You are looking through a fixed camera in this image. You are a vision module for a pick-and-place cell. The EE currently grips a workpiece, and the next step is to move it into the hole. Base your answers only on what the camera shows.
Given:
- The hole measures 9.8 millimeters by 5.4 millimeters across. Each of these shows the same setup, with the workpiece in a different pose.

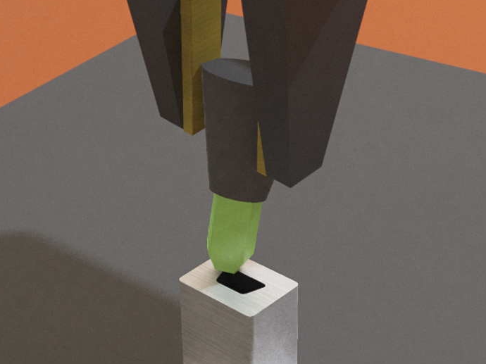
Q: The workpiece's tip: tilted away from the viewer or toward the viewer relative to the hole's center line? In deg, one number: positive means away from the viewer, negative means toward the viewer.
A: 0
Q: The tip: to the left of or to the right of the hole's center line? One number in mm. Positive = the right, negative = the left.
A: -2.3
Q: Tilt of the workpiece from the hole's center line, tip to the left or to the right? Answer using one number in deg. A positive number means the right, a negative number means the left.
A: -9
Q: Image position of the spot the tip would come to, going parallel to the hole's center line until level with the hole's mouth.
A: (226, 270)
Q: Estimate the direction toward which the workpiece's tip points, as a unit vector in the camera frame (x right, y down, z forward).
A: [-0.12, 0.88, 0.47]
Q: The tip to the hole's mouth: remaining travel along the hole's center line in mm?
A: 0.6 mm

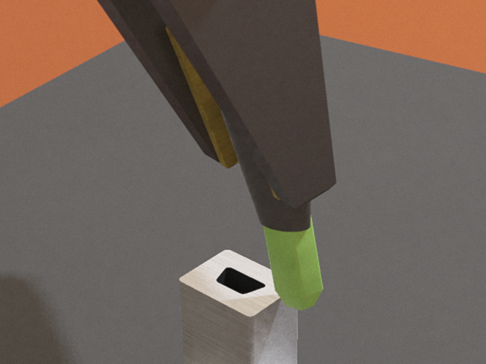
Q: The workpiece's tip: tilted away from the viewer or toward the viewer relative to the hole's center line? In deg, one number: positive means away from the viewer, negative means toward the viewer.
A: -6
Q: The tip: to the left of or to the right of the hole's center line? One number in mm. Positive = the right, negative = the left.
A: 11.1
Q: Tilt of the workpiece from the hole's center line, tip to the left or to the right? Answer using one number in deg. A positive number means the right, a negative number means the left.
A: 9
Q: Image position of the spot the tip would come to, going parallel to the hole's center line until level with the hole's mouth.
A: (298, 307)
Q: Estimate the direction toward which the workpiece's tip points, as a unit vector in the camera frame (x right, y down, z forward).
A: [0.18, 0.91, 0.36]
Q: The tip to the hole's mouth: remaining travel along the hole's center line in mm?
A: 0.6 mm
